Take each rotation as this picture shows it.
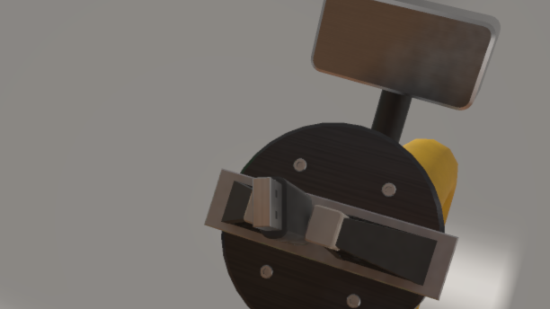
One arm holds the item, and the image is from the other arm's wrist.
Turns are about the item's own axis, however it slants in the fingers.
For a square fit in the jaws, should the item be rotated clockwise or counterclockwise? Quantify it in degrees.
clockwise, 18°
